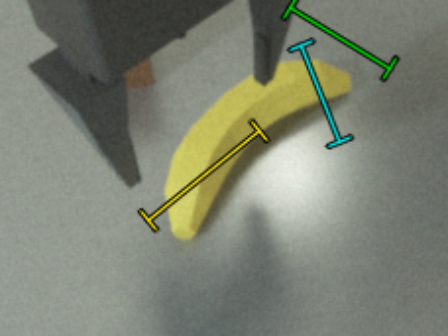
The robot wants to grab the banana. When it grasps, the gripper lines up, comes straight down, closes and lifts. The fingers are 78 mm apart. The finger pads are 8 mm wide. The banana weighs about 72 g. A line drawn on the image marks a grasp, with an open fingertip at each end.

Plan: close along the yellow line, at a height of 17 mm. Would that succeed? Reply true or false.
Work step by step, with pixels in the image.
Open fingertips: [148, 220] and [259, 131]
Way in: a finger hits the banana at [255, 124].
Answer: false
